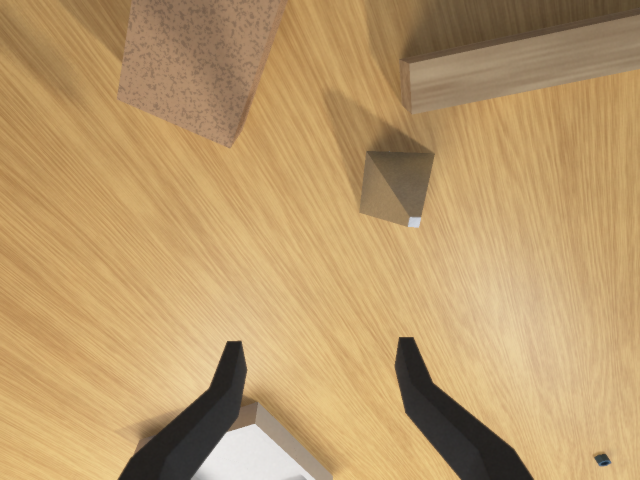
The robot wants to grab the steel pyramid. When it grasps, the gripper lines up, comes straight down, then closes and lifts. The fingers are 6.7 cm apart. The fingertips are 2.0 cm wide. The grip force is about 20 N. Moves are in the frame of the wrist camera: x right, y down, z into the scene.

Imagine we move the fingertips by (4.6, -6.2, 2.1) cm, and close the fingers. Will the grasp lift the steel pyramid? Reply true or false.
true

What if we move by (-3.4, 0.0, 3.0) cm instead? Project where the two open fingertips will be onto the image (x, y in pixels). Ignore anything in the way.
(192, 336) and (318, 334)

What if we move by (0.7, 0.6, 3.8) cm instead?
(272, 343) and (393, 340)

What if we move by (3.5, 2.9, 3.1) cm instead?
(324, 391) and (450, 388)

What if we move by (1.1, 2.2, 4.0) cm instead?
(280, 371) and (400, 369)

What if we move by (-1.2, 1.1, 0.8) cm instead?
(223, 373) and (367, 370)

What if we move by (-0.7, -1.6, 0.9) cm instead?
(234, 315) and (377, 312)

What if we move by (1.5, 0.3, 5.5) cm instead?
(289, 330) and (400, 328)

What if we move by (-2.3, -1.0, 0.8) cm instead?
(199, 328) and (343, 325)
